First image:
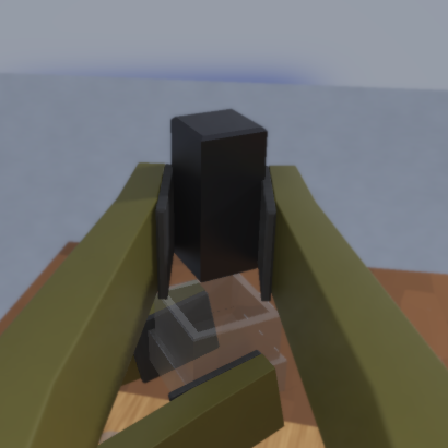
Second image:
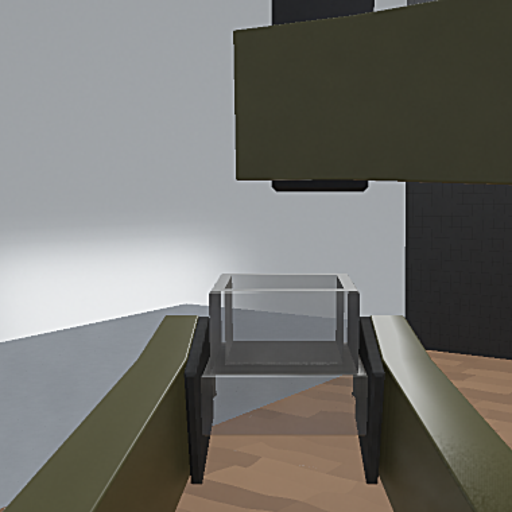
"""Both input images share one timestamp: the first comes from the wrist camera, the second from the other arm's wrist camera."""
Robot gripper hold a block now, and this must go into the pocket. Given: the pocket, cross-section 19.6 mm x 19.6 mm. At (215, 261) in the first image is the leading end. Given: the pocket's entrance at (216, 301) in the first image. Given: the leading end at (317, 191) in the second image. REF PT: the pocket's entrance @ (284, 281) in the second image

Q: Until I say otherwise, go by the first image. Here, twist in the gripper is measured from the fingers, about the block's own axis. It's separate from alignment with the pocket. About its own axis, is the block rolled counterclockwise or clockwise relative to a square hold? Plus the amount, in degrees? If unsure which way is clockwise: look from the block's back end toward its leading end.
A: 27° counterclockwise
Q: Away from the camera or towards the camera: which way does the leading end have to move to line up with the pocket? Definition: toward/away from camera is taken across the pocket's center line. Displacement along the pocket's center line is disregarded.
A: away
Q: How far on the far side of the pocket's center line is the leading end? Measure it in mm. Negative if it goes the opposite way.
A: -6.5
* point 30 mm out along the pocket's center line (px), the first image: (218, 193)
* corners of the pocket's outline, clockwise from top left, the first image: (165, 291), (232, 274), (269, 311), (198, 332)
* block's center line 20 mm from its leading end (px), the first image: (217, 183)
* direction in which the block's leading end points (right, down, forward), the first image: [-0.01, 0.89, 0.46]
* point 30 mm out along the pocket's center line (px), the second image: (284, 100)
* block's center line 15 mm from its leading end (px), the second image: (319, 95)
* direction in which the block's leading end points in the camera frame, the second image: [-0.01, 0.96, 0.26]
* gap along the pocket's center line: 15.4 mm
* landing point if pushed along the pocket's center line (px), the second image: (316, 283)
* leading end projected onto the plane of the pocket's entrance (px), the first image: (214, 316)
